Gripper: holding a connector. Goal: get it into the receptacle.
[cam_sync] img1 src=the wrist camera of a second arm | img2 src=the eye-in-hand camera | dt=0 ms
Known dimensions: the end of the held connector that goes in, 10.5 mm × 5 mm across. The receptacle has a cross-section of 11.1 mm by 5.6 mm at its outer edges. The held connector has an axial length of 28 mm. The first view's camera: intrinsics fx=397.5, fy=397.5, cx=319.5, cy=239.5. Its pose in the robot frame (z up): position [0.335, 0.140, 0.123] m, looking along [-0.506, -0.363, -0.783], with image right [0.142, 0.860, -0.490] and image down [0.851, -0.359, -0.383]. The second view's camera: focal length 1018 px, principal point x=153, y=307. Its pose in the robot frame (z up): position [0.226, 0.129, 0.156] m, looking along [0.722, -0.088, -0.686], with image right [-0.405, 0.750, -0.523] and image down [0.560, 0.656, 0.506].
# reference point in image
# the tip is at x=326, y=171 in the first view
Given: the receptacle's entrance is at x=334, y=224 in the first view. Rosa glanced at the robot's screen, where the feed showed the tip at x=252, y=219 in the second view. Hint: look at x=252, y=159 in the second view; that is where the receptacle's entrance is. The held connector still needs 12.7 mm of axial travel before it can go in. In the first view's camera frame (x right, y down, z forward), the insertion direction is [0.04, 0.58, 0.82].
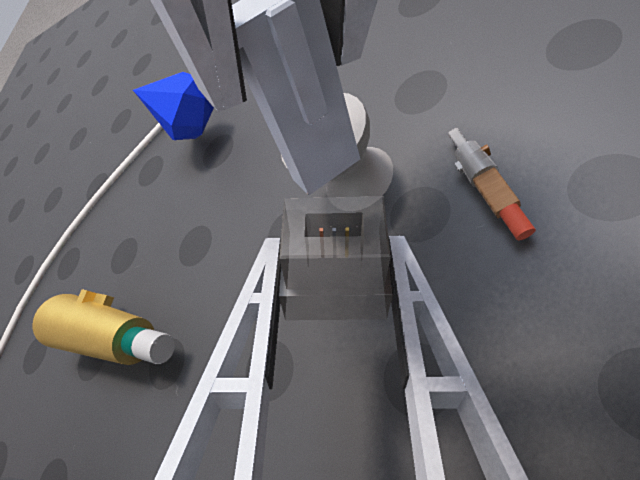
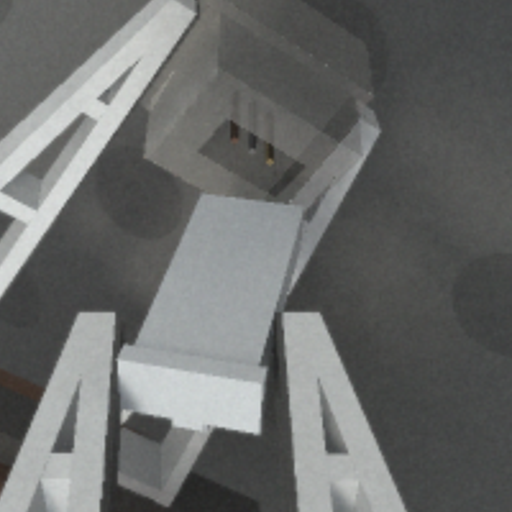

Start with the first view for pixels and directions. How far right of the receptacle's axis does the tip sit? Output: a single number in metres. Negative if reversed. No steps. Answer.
-0.0010

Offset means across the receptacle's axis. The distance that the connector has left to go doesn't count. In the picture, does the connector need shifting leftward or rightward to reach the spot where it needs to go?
It needs shifting rightward.

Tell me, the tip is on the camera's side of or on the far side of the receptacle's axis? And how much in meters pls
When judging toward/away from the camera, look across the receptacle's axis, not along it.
Far side, 0.0015 m

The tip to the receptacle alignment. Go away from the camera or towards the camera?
Towards

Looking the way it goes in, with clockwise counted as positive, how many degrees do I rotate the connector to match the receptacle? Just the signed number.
+35

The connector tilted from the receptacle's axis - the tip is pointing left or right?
Right
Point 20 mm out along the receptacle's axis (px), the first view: x=332, y=142
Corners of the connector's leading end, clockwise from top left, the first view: x=293, y=181, x=343, y=146, x=360, y=160, x=309, y=196
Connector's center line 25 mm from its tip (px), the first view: x=273, y=21
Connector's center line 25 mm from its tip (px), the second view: x=196, y=376
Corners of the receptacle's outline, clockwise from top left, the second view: x=226, y=118, x=306, y=166, x=276, y=197, x=197, y=152
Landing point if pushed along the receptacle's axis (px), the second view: x=252, y=145
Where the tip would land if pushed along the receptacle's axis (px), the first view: x=328, y=218
